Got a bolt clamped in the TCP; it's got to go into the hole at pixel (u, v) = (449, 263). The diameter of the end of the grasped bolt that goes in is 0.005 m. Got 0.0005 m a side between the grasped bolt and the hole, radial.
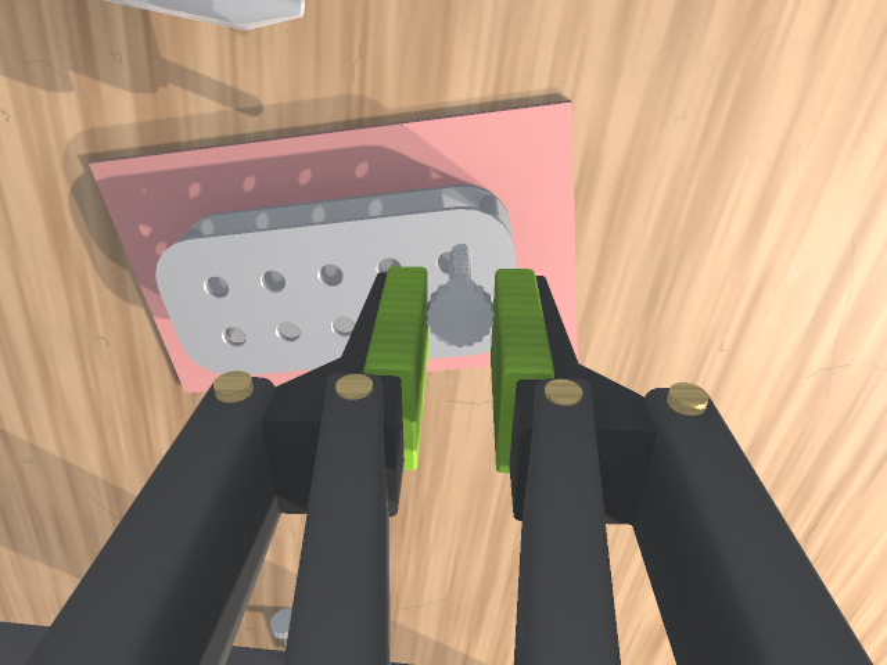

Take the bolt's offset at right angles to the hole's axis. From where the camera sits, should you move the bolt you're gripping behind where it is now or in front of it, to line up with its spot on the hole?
Behind
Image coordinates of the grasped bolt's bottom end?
(461, 253)
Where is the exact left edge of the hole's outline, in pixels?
(437, 262)
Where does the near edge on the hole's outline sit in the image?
(449, 252)
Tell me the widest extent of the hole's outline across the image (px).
24 px
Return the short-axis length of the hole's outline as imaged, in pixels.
22 px
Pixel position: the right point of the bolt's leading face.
(472, 254)
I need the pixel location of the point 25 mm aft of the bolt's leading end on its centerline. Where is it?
(460, 308)
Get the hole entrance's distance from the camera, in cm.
15.6 cm
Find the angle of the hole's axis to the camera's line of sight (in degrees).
24.3°
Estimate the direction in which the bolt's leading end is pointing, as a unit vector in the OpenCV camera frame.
[0.04, -0.51, 0.86]
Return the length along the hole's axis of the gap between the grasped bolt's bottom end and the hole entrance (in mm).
19 mm
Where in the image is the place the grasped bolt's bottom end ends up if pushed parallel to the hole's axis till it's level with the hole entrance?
(462, 222)
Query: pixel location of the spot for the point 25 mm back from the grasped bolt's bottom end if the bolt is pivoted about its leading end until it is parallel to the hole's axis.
(460, 308)
